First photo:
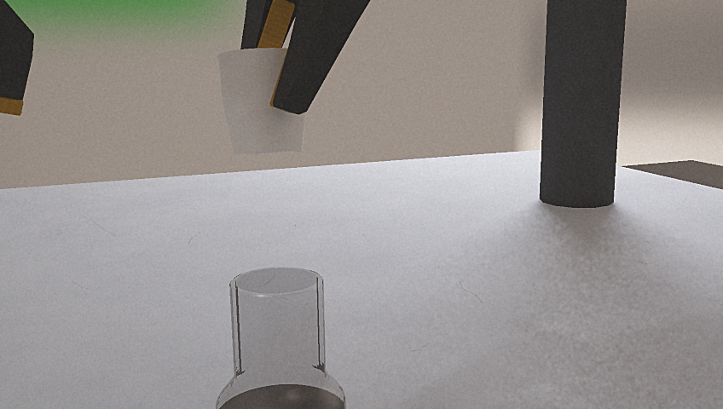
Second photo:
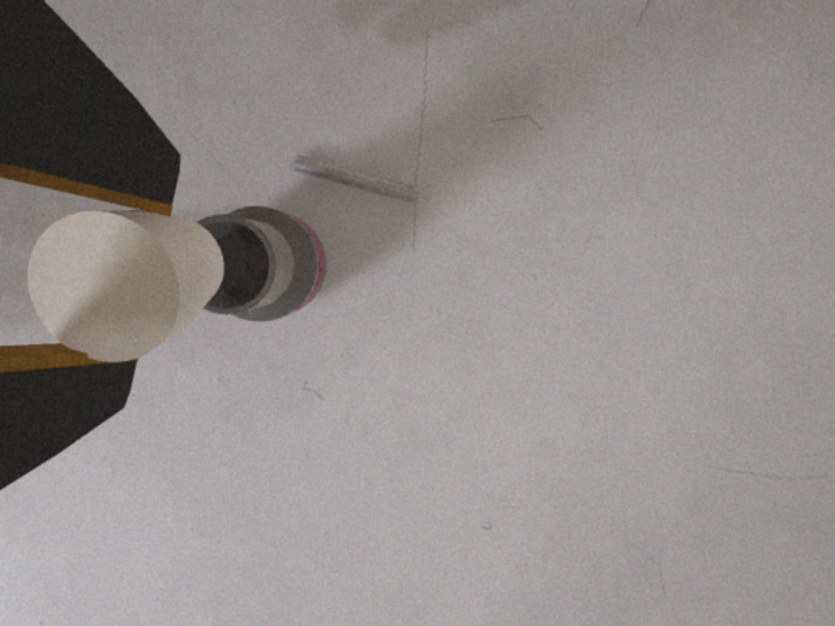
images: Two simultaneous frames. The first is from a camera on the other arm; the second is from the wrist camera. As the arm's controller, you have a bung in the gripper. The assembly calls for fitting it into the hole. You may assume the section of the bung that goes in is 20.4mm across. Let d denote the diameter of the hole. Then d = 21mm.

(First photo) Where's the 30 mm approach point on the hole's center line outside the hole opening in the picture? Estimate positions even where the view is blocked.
[272, 163]
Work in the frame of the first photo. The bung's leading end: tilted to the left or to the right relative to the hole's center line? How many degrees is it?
1 degree right
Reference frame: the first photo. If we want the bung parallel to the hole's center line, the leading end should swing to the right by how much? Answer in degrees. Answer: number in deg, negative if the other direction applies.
-1
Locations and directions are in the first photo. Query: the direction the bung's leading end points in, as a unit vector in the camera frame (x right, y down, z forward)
[0.05, 1.00, 0.06]
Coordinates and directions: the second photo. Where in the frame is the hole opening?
[224, 264]
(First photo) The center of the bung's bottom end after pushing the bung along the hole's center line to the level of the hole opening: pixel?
[273, 281]
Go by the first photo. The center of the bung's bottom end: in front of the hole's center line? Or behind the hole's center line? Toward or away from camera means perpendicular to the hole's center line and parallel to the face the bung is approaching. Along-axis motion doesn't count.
In front
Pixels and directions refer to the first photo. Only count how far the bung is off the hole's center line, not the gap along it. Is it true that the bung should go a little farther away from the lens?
Yes
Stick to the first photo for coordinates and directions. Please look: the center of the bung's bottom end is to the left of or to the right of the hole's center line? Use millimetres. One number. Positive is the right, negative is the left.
-1
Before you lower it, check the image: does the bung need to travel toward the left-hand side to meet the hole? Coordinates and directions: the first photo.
No
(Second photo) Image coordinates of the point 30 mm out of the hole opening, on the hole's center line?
[176, 265]
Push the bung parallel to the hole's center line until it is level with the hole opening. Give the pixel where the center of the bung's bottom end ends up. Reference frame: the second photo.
[230, 263]
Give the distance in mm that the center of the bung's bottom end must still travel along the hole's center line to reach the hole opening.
33 mm
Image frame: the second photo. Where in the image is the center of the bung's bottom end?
[178, 263]
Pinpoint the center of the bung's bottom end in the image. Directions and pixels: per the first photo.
[268, 152]
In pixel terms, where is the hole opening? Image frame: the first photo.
[276, 280]
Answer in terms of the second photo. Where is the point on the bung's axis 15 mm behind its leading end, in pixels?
[135, 278]
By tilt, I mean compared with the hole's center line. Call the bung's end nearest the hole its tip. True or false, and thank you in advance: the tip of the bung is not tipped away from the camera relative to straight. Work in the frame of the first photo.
True
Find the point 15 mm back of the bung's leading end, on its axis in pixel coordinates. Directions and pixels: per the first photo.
[264, 90]
